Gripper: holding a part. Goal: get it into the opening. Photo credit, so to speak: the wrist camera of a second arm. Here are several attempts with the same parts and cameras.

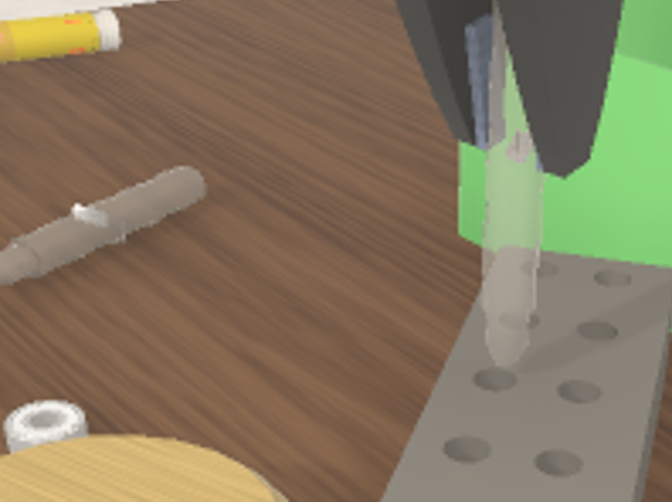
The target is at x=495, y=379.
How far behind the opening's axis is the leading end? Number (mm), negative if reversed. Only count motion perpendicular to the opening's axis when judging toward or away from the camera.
0
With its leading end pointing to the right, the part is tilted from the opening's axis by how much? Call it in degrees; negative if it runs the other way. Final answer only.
0
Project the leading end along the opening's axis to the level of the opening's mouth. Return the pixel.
x=504, y=380

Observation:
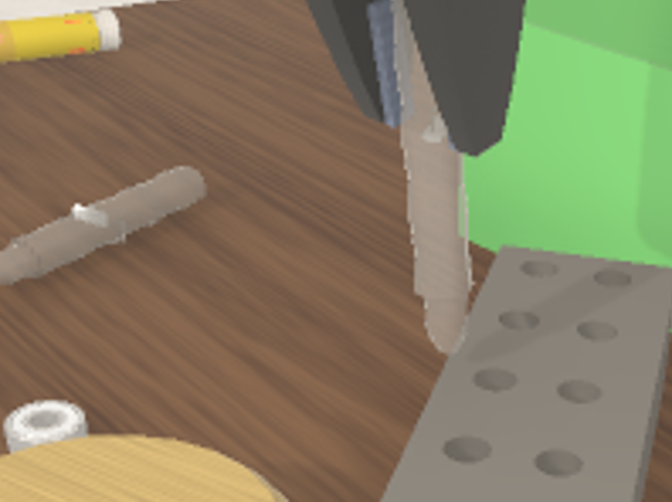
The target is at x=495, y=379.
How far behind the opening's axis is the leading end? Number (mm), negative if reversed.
+3
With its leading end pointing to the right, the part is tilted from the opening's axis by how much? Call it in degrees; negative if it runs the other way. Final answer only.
+6
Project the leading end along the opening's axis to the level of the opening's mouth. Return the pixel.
x=448, y=371

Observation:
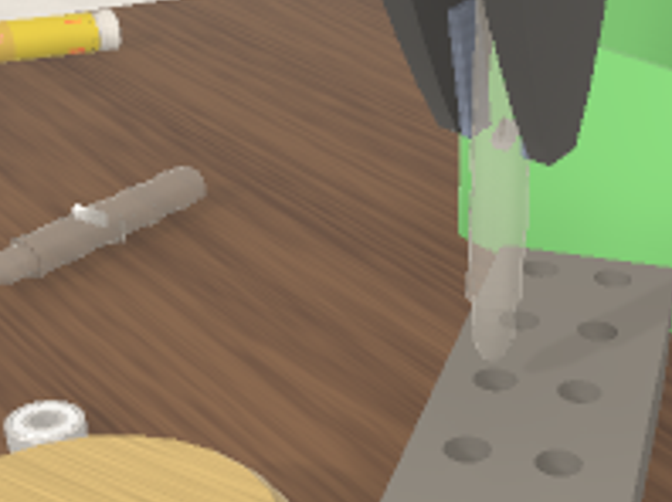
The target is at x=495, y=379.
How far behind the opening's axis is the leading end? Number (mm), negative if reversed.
-4
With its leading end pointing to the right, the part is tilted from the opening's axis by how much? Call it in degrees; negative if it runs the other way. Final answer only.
0
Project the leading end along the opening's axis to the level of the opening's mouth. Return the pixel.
x=489, y=389

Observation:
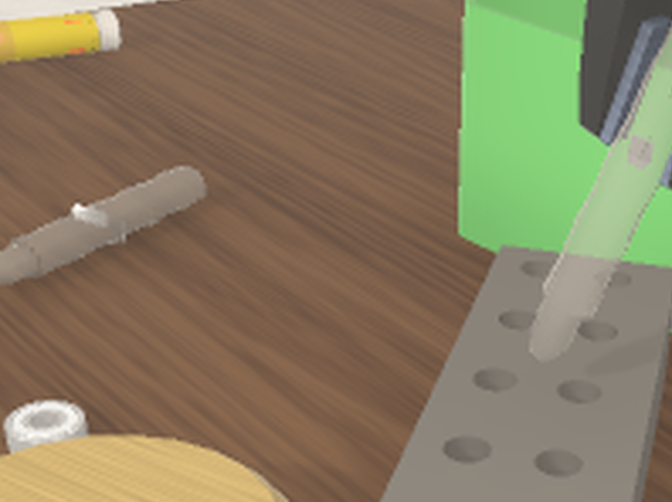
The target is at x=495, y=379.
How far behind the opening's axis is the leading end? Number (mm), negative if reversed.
-6
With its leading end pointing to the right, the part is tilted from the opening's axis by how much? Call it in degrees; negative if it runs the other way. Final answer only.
-20
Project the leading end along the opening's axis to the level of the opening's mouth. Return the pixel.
x=537, y=397

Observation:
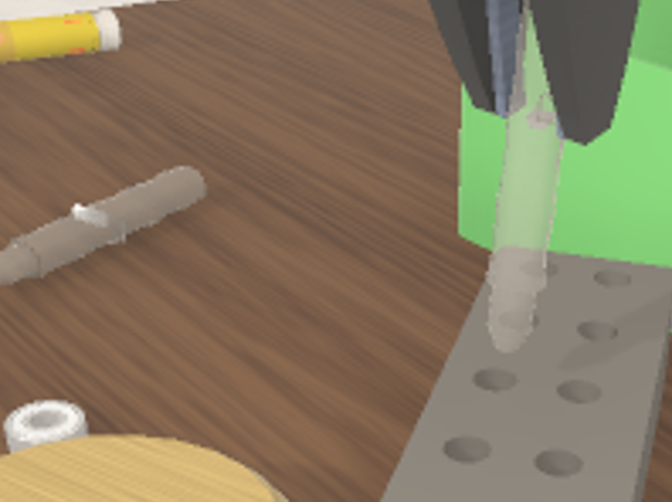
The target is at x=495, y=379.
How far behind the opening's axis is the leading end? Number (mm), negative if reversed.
-8
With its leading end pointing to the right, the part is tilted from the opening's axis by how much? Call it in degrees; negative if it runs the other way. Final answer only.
-5
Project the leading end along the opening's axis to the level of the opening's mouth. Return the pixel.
x=503, y=398
